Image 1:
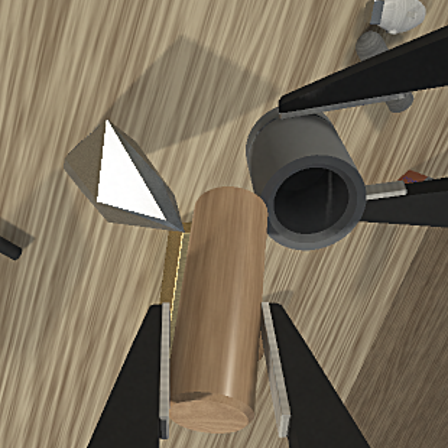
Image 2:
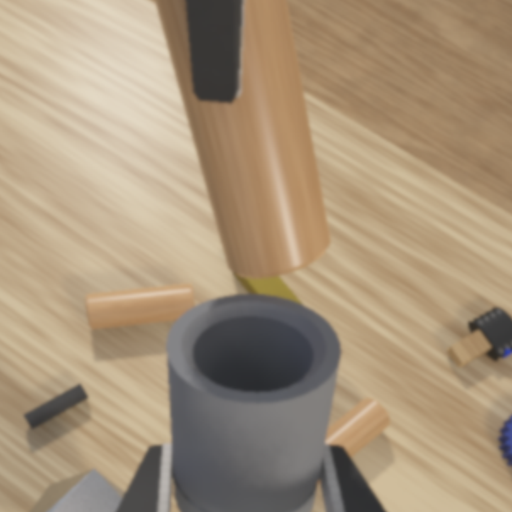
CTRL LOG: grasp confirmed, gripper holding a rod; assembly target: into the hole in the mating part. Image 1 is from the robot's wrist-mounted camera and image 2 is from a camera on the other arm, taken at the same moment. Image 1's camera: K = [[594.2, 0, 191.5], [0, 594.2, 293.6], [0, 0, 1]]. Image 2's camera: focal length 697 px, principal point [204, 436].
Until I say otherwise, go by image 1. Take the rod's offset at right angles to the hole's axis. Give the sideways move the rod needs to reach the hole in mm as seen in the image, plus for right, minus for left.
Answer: +22.8 mm
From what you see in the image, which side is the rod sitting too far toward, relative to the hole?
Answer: The left
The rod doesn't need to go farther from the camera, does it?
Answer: Yes, it does.
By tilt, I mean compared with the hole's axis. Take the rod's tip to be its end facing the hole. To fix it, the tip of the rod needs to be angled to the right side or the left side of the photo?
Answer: It needs to be angled to the left side.
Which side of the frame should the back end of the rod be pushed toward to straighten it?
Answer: Right
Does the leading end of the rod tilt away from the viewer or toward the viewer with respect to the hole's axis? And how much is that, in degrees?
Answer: 15 degrees toward
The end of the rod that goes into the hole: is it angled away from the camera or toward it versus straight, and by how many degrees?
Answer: Toward the camera, 15°
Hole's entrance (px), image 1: [312, 205]
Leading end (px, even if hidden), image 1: [231, 209]
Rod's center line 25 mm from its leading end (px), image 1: [223, 279]
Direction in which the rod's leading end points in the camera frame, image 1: [0.12, -0.82, 0.56]
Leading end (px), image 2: [279, 258]
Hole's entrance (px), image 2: [253, 343]
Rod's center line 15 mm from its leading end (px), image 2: [262, 184]
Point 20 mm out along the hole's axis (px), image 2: [259, 245]
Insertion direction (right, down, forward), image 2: [0.00, 0.69, 0.72]
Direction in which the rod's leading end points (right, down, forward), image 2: [0.27, 0.80, 0.53]
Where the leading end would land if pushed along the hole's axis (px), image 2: [278, 272]
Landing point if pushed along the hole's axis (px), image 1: [230, 203]
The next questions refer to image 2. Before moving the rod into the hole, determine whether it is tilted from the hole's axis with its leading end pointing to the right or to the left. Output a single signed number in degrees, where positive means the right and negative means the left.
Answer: 17
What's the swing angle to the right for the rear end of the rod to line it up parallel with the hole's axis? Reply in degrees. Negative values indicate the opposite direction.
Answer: 17
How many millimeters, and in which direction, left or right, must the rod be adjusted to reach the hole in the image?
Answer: 3.7 mm, left
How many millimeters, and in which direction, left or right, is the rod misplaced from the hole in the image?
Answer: 3.7 mm, right
